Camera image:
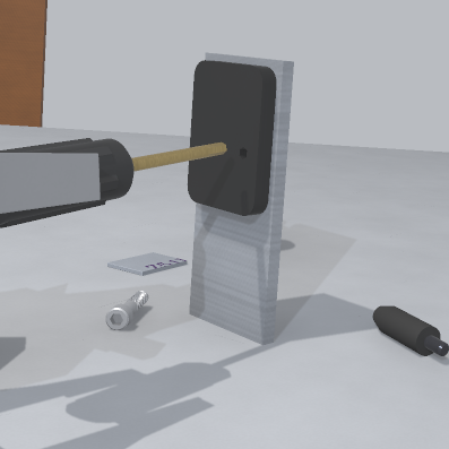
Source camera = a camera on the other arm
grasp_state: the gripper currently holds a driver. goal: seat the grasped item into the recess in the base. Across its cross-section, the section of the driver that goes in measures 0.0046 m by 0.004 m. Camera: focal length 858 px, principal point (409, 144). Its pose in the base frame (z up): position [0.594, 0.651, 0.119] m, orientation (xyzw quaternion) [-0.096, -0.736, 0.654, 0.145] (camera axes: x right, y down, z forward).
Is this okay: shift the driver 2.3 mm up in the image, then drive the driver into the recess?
Not yet. That move goes the wrong way. Swing the driver's rear end 6.0 degrees up in the image and 9.0 degrees away from the camera, pivoting on its tip. Turn it 9.4 degrees clockwise, as seen from its rear end. Shift the driver 2.3 mm down in the image. Then guide it straight in.
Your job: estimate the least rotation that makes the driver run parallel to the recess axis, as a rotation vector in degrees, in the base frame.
[2, -4, -10]
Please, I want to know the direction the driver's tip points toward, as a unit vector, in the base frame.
[-0.75, -0.65, 0.08]
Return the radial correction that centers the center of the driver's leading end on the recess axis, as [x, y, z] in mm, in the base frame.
[-0.1, 0.2, -2.3]
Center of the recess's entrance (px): (243, 153)
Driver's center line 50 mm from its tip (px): (118, 167)
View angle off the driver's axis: 43.0 degrees
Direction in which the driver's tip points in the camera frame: [0.50, -0.12, 0.86]
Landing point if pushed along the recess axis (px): (243, 147)
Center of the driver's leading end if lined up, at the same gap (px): (222, 154)
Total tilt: 10.8 degrees
